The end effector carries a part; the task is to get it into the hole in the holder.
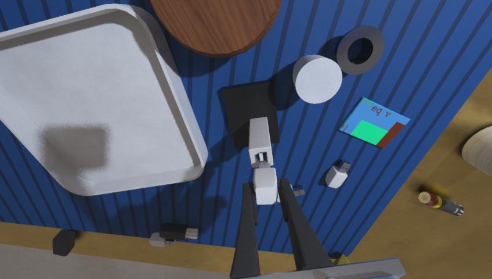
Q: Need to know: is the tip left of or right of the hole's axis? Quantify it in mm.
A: 2.2 mm right
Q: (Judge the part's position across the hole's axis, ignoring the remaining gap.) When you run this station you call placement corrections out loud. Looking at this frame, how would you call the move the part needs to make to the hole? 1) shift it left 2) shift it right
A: 1
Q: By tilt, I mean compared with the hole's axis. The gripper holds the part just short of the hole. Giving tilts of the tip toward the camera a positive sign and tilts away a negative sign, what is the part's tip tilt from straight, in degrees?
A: -12°
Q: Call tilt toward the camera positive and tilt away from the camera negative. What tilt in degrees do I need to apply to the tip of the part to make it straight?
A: +12°
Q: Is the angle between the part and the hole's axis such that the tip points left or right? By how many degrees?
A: 1 degree right
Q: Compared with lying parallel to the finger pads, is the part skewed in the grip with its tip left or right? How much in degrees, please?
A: 6 degrees right
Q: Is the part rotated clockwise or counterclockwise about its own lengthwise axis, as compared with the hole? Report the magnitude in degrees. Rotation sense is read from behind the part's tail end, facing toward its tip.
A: 4 degrees clockwise
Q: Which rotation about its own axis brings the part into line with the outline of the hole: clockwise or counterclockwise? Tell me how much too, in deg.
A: 4 degrees counterclockwise
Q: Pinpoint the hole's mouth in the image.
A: (261, 157)
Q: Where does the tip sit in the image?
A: (265, 167)
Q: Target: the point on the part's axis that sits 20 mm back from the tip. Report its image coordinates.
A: (265, 183)
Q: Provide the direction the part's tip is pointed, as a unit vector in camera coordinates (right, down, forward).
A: [0.06, -0.32, 0.94]
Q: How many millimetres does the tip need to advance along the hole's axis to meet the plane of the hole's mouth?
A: 7.9 mm
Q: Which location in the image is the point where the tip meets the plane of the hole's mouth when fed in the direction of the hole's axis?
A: (264, 160)
